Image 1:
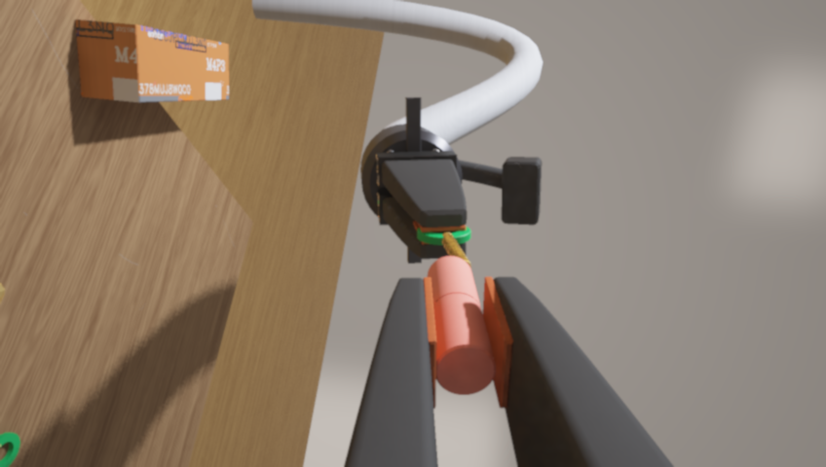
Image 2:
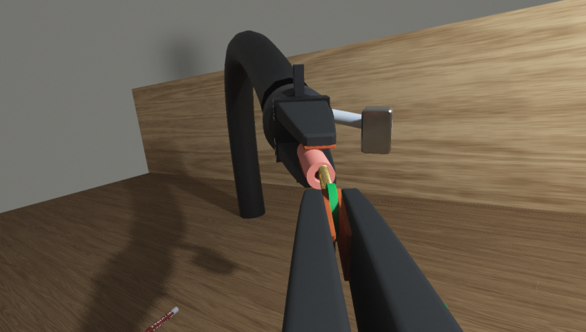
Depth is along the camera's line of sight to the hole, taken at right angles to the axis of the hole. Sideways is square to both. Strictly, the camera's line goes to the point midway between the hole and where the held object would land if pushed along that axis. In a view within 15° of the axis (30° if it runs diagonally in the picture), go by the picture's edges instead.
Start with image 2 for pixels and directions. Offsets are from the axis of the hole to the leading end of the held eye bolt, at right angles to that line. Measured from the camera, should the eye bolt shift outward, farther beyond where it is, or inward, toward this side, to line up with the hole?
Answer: Outward
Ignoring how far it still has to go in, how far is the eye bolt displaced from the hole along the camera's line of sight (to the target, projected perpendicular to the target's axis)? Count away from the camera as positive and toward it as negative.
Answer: -4.6 mm
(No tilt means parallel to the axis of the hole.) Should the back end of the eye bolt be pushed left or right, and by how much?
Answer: Right, 7°
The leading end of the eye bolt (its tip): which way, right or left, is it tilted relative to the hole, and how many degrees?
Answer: Right, 7°
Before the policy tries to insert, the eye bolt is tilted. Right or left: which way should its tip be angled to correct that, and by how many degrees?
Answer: Left, 7 degrees
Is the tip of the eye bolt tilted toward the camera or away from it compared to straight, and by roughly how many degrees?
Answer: Toward the camera, 3°
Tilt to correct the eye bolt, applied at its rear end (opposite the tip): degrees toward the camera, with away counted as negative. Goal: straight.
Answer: 3°
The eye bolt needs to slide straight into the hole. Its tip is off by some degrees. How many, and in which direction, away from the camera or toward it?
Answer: 3 degrees, toward the camera.
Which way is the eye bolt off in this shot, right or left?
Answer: It's off to the right.
